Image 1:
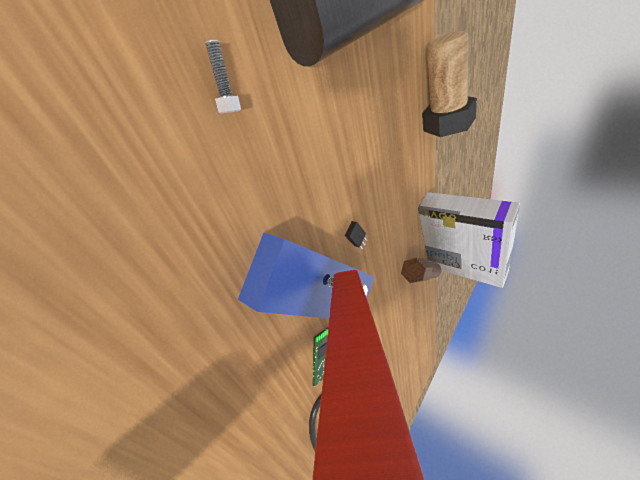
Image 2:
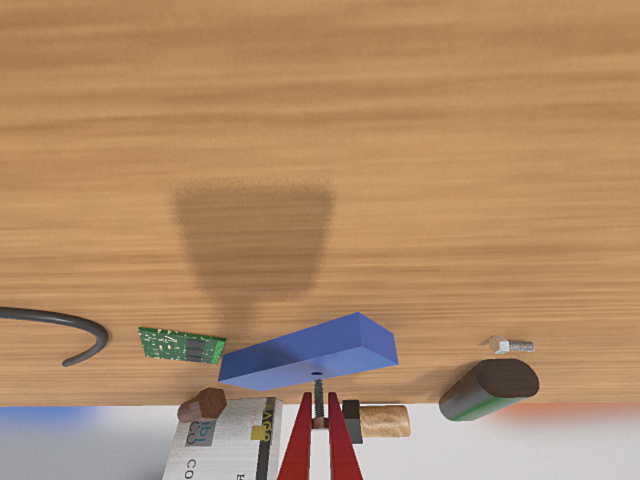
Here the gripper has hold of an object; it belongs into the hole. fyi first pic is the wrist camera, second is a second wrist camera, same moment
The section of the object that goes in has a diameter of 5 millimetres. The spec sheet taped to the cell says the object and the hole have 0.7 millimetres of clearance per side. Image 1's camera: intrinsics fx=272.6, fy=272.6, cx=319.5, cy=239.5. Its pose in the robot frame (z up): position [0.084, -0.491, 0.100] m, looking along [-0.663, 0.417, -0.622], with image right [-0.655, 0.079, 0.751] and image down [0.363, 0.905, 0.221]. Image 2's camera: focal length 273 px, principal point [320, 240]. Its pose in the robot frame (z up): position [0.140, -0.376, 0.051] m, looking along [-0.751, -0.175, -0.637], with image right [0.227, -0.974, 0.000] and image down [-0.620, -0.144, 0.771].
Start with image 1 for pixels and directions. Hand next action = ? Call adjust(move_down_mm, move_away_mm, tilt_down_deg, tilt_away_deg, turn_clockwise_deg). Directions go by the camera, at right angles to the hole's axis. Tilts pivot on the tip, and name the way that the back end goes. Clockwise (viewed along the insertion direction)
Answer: adjust(-0.4, 1.1, 3, 2, 0)
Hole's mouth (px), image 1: [326, 279]
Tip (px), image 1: [329, 281]
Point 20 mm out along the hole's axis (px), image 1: [357, 291]
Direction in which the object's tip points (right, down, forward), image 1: [-0.75, -0.17, 0.64]
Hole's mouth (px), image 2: [316, 373]
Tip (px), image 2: [318, 380]
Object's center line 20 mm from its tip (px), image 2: [320, 427]
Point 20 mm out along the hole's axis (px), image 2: [316, 419]
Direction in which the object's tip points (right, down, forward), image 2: [-0.05, -0.78, 0.62]
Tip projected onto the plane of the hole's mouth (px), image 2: [318, 373]
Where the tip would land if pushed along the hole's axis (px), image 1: [325, 279]
